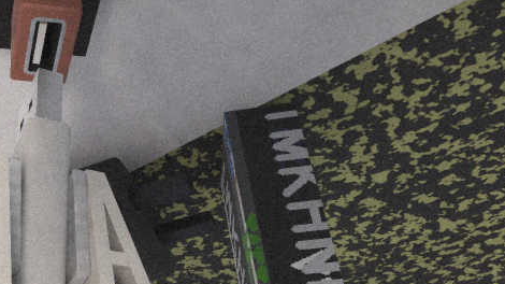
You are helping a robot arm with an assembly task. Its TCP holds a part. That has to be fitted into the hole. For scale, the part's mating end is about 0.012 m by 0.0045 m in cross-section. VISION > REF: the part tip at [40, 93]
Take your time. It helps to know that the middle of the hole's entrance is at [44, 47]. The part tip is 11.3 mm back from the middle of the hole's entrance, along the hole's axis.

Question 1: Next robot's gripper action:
Tilt the part's rear end 3° to the right, pivoting on its tip. Roll it 9° anticlockwise, as seen from its rear end. Shift the part 0.8 mm to the right. Then guide it straight in.
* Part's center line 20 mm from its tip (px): [34, 187]
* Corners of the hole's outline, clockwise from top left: [36, 20], [62, 23], [51, 73], [27, 70]
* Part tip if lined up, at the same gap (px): [45, 93]
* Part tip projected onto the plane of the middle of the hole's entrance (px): [40, 47]
